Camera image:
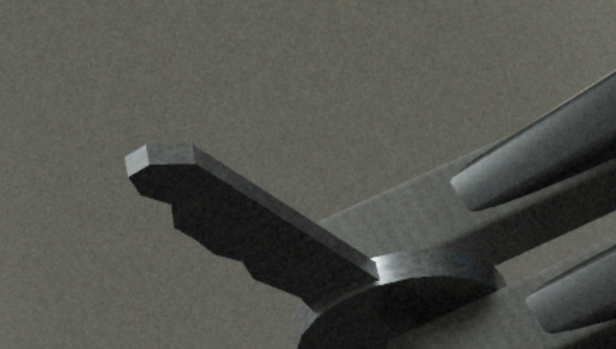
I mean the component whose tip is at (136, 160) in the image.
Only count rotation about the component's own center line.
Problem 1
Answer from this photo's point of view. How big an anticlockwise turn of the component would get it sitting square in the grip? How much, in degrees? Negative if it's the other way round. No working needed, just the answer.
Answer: +13
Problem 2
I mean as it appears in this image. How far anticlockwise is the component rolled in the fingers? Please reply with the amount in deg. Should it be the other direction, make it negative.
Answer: -13
